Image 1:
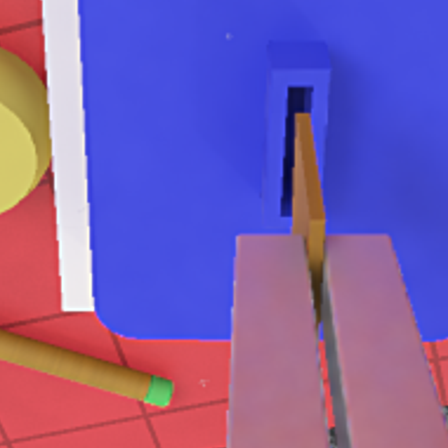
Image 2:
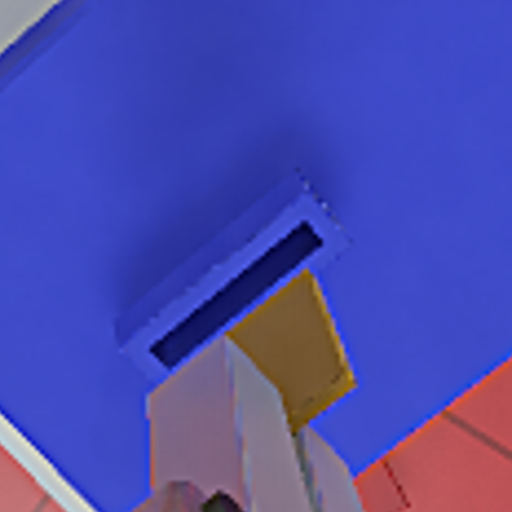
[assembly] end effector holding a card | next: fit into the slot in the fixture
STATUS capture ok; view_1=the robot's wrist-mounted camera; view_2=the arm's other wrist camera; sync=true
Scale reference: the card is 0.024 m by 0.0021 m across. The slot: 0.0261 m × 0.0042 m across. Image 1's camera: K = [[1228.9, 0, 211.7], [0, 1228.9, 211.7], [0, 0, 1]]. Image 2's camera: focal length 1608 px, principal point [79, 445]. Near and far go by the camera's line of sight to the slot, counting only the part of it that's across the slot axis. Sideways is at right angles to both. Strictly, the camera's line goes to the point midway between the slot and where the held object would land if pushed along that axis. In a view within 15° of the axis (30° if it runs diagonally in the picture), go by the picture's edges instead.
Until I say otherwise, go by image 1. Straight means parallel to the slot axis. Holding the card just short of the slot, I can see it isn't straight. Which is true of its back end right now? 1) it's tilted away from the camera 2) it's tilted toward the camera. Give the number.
2

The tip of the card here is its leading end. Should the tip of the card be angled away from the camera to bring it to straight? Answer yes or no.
no

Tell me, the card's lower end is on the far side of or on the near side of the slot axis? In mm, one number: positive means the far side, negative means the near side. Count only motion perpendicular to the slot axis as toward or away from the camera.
-2.0

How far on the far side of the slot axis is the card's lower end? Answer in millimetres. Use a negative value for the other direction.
-2.0

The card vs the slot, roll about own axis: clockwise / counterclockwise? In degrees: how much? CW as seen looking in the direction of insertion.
Counterclockwise, 1°

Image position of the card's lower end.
[300, 179]

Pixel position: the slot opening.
[296, 153]

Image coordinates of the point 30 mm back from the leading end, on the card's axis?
[313, 287]

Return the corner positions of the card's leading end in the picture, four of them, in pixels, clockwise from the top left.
[296, 112], [309, 112], [303, 242], [291, 242]

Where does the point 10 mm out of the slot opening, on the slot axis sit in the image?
[299, 187]

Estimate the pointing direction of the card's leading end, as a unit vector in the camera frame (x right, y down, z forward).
[0.00, -0.52, 0.85]

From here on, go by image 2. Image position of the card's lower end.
[234, 334]

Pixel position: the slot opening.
[235, 296]

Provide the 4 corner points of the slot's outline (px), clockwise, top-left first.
[147, 349], [305, 219], [324, 243], [168, 371]

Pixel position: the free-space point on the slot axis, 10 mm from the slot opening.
[246, 322]

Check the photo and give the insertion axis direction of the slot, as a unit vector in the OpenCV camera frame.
[-0.04, -0.40, 0.92]

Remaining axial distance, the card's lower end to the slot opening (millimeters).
10.7 mm

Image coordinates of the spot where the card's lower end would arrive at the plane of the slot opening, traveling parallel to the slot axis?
[224, 307]

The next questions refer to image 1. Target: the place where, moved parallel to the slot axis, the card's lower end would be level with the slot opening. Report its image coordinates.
[296, 143]
